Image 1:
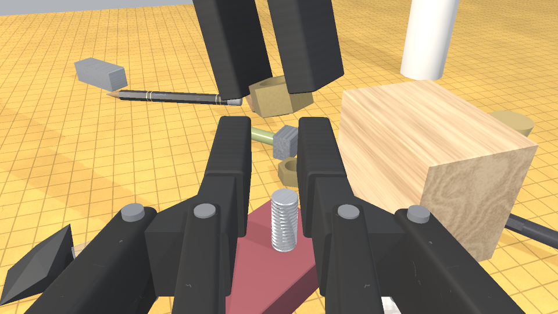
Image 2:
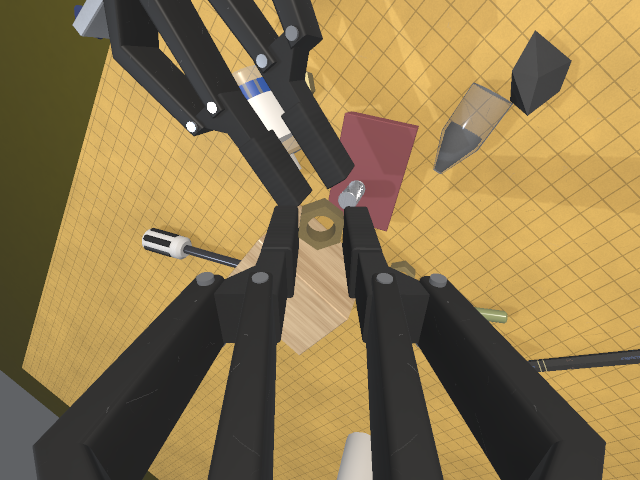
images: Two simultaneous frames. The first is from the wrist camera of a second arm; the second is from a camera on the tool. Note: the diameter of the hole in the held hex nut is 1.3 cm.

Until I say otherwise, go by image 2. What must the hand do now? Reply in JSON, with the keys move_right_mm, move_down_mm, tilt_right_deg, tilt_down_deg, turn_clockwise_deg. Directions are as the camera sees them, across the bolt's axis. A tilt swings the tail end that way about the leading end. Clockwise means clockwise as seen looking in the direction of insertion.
{"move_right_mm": 2.0, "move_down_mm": 5.3, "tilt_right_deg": -19, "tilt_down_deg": -4, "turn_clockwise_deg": 0}
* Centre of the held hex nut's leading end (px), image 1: x=284, y=108
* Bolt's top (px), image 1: x=284, y=196
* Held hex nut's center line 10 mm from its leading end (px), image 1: x=277, y=81
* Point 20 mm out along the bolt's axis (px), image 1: x=285, y=157
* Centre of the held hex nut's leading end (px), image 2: x=320, y=219
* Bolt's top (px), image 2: x=347, y=201
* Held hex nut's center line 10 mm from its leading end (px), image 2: x=321, y=229
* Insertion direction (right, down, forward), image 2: [0.30, -0.41, 0.86]
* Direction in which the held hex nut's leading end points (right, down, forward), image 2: [-0.02, -0.48, 0.88]
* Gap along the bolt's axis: 44 mm
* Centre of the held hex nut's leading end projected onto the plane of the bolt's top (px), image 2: x=344, y=192
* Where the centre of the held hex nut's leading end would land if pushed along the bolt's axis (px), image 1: x=282, y=204
